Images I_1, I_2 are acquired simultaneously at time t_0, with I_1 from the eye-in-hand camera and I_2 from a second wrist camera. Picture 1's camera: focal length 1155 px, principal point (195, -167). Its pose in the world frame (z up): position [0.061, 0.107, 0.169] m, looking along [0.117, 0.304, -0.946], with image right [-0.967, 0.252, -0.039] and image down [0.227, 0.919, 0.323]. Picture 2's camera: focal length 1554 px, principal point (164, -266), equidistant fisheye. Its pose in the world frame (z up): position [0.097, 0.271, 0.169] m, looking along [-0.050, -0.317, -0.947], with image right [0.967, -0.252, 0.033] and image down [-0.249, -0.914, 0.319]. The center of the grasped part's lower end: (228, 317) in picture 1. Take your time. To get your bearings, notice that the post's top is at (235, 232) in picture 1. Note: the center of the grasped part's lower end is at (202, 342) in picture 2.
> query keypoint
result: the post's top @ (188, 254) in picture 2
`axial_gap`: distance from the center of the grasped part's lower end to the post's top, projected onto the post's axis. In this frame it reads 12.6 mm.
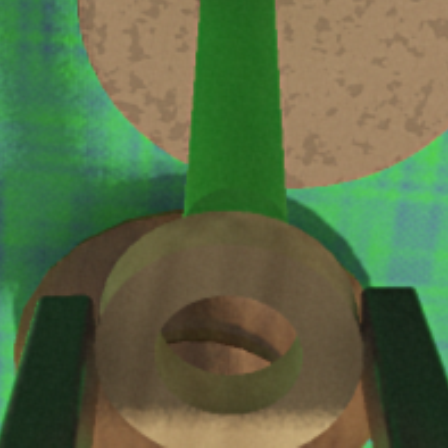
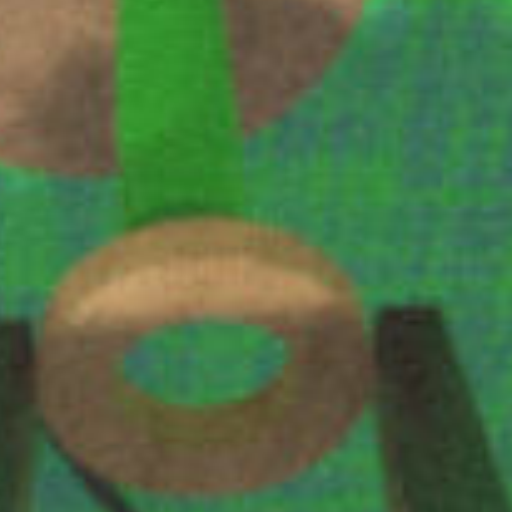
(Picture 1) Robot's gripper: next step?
It's lined up and straight, so push it straight on.
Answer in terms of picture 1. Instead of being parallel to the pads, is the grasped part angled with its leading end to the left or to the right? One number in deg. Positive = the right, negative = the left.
+2
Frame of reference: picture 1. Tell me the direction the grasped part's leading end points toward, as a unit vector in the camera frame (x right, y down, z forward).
[0.04, -0.32, 0.95]
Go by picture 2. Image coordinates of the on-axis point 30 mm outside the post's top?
(207, 502)
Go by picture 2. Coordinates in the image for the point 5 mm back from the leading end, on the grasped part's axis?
(206, 384)
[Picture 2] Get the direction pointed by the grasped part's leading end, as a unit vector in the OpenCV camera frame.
[-0.03, -0.33, 0.94]
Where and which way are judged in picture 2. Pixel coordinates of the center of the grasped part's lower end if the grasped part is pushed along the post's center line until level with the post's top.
(195, 249)
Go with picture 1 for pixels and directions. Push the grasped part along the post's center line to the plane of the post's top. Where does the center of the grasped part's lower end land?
(230, 236)
